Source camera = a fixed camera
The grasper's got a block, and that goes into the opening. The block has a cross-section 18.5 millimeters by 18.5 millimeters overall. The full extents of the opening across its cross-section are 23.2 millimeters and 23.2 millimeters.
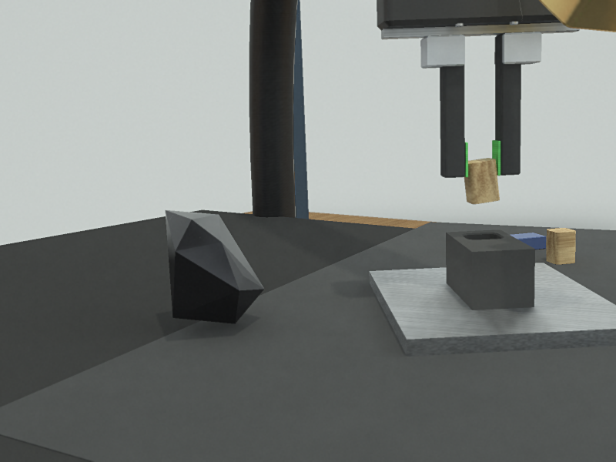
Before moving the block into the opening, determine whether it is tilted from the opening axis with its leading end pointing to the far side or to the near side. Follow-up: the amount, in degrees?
far side, 2 degrees
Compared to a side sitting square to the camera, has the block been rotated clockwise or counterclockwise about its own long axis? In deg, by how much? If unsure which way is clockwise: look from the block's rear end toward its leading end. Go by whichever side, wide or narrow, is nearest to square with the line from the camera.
counterclockwise, 15 degrees
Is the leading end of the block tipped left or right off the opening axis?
right
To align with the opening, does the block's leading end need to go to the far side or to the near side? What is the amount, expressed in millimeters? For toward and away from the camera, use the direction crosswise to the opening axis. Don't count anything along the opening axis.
Can't tell exactly from this view: probably between 1.0 mm to the near side and 14.0 mm to the far side. I'd look again from closer, or from another side.
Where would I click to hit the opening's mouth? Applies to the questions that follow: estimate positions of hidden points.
[482, 236]
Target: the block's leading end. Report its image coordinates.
[483, 200]
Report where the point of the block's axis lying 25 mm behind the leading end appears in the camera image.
[478, 163]
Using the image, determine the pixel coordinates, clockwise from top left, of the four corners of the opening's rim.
[460, 233], [494, 232], [505, 238], [469, 239]
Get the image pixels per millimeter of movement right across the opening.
1.5
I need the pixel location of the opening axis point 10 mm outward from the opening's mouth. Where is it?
[482, 221]
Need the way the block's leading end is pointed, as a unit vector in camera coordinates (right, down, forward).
[0.15, 0.97, 0.17]
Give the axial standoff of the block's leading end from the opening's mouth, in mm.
24.0 mm
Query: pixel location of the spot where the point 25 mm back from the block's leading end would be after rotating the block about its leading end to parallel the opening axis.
[483, 162]
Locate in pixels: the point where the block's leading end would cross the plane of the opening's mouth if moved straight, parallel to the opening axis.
[483, 236]
